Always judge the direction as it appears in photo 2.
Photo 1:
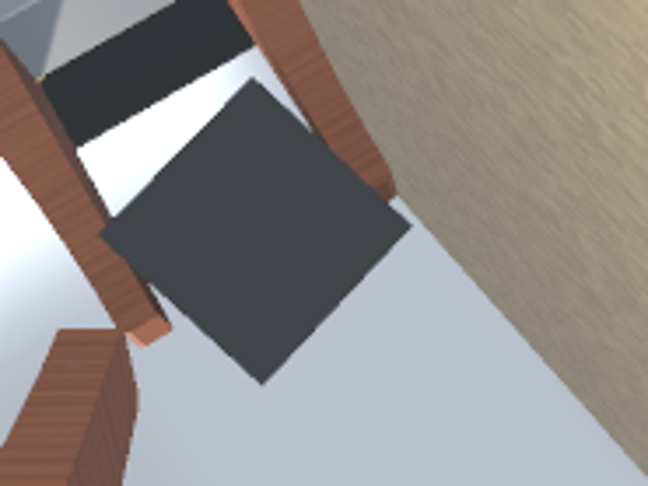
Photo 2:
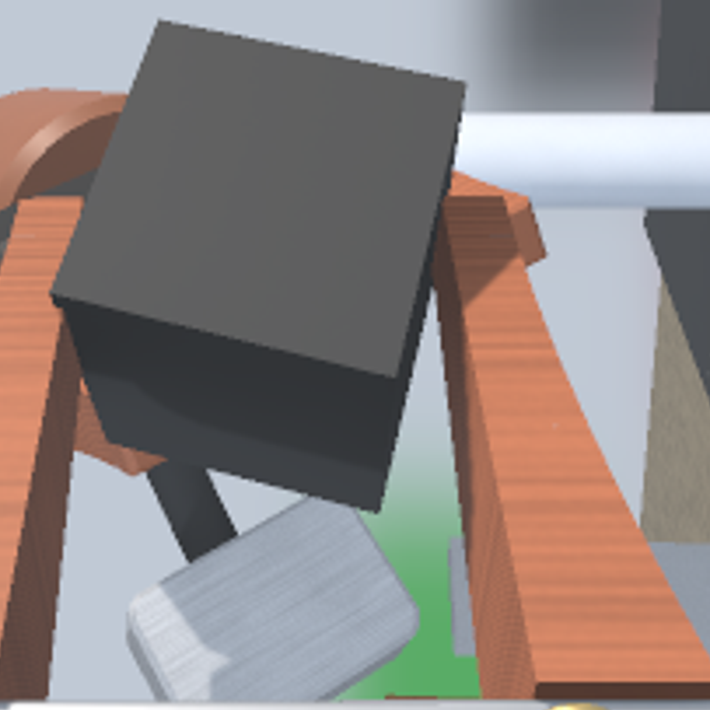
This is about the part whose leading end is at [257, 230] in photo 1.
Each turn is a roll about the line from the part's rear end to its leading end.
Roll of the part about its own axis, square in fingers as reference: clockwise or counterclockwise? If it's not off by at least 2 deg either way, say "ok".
clockwise
